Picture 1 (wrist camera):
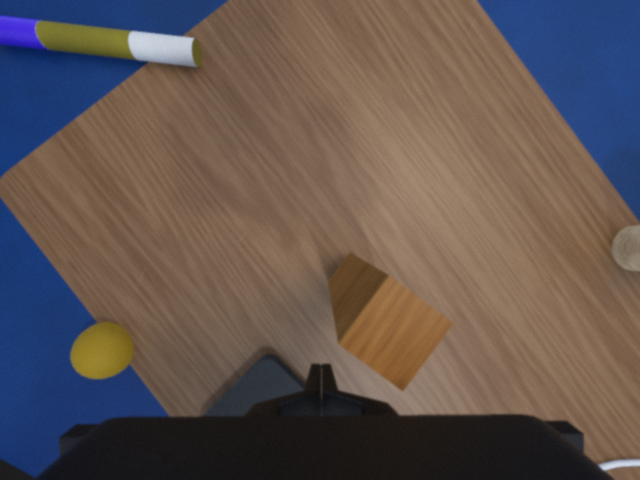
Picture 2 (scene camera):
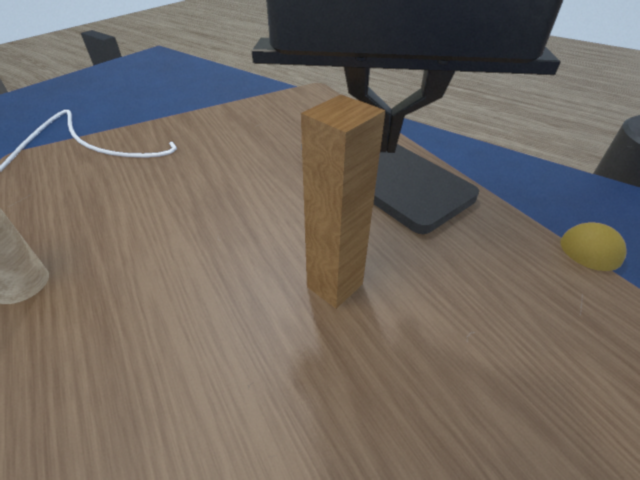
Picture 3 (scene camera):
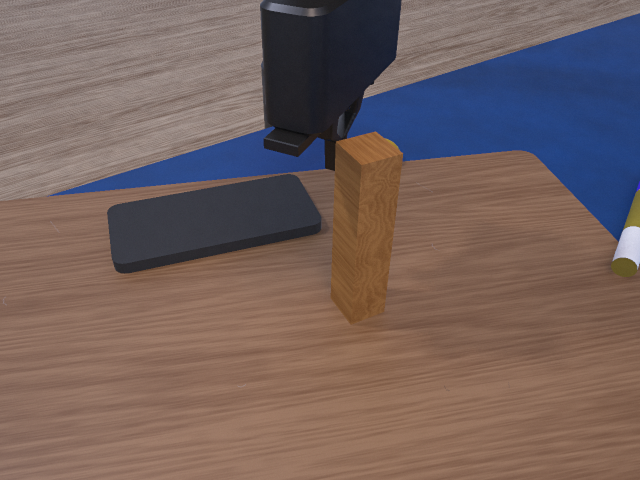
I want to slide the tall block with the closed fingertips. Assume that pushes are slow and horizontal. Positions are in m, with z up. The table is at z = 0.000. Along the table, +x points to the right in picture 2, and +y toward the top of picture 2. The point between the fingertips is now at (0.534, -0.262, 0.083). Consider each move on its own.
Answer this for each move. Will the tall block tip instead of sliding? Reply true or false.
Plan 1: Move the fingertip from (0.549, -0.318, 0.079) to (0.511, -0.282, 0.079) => true
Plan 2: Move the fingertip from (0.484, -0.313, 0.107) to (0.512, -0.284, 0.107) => true
